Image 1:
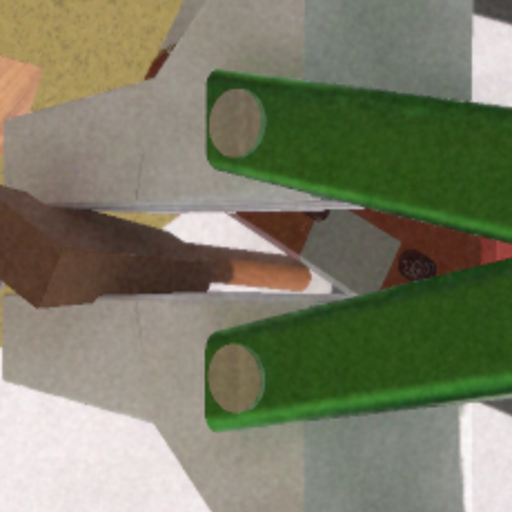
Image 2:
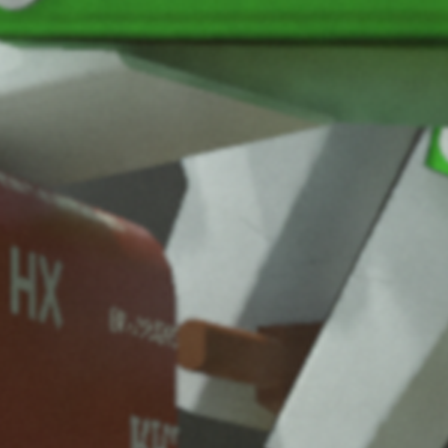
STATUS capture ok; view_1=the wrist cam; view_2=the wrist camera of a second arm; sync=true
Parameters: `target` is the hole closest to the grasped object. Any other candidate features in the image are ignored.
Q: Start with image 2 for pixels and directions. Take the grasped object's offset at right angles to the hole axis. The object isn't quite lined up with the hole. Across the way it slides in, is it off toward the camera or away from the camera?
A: away
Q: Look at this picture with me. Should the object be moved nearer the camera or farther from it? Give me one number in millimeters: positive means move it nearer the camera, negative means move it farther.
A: +0.7 mm
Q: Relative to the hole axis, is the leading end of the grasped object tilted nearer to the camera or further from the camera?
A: Further
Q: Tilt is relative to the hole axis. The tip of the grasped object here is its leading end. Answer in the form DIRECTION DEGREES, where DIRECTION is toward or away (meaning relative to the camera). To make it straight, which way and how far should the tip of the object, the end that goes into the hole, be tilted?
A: toward 3
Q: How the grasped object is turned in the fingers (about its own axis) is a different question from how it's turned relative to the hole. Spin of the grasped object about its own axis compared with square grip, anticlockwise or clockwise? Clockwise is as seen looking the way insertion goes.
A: Clockwise
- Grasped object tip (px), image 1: x=294, y=273
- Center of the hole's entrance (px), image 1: x=417, y=267
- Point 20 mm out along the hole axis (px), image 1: x=296, y=263
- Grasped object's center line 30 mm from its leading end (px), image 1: x=64, y=247
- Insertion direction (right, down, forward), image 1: [0.74, 0.03, 0.68]
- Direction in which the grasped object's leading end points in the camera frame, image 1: [0.71, 0.08, 0.70]
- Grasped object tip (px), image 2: x=190, y=344
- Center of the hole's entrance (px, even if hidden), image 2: x=67, y=333
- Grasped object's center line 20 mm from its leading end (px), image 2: x=293, y=369
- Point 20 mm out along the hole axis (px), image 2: x=180, y=364
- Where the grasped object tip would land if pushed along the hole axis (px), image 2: x=65, y=307
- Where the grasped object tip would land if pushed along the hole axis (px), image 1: x=429, y=277
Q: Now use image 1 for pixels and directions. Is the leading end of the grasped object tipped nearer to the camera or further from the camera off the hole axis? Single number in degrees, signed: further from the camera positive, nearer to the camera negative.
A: 2
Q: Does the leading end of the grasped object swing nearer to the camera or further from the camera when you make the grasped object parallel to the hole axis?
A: Nearer
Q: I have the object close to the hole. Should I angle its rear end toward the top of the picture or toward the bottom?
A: Bottom
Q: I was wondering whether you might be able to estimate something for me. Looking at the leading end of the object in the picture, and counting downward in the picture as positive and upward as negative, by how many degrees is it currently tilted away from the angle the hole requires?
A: +3°
